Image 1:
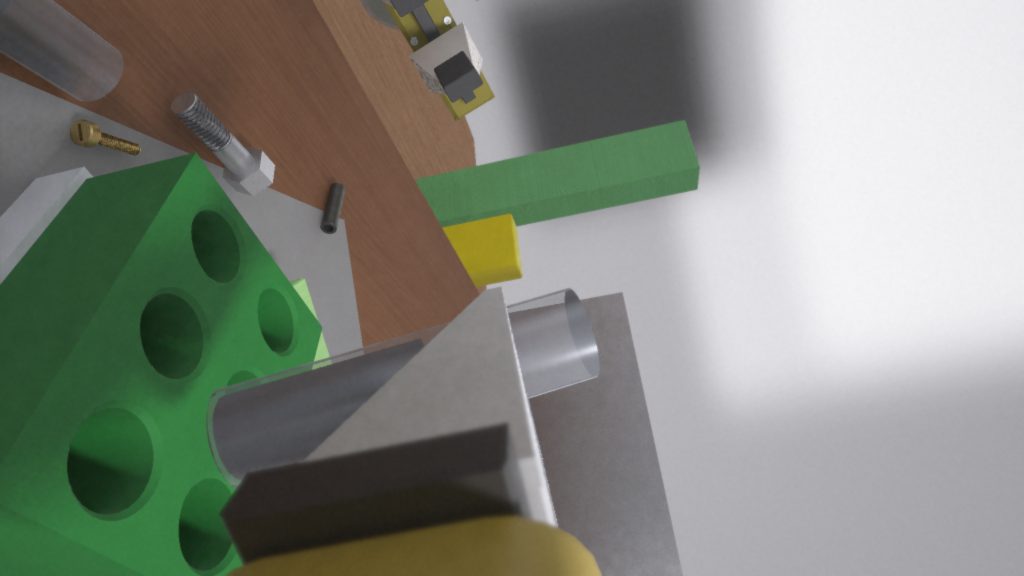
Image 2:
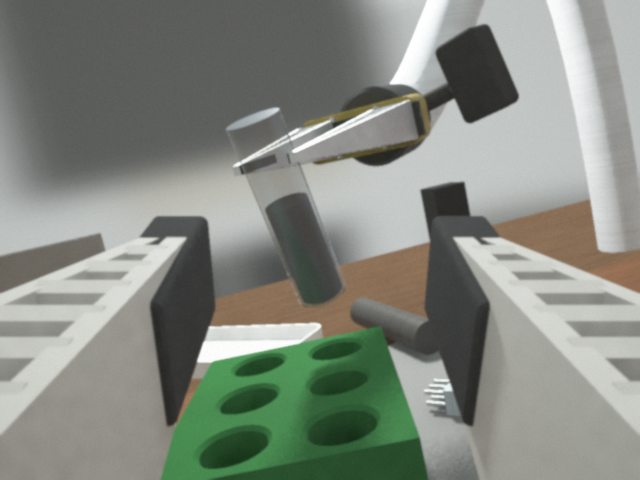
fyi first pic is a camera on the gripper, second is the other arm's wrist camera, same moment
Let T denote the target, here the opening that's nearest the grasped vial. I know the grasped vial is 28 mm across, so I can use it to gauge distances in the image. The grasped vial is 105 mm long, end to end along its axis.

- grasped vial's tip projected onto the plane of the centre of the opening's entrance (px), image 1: [122, 456]
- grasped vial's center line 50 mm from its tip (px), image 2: [291, 216]
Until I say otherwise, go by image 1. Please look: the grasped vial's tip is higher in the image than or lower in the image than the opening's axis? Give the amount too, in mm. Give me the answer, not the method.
higher, 1 mm
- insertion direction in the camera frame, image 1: [-0.97, 0.18, 0.14]
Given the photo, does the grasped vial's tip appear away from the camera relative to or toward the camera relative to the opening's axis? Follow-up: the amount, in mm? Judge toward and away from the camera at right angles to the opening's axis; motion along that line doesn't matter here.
away, 1 mm
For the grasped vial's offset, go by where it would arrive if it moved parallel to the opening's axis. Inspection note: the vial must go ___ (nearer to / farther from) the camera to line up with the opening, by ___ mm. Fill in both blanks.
Nearer to, 1 mm
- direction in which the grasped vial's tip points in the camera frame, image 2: [0.33, 0.86, 0.38]
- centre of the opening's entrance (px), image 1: [119, 458]
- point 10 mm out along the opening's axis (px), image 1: [151, 453]
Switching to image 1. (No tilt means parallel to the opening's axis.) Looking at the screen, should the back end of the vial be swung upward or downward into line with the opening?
downward
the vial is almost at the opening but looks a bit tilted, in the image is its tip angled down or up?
its tip is angled down.
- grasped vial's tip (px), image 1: [227, 439]
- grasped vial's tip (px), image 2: [323, 294]
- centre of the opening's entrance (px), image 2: [335, 348]
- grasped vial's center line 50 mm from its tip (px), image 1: [404, 385]
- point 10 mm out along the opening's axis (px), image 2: [332, 332]
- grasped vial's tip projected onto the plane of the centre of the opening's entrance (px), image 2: [335, 349]
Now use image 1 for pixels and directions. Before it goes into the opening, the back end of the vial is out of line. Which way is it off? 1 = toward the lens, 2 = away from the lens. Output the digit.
2
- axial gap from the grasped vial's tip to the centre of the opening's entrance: 33 mm
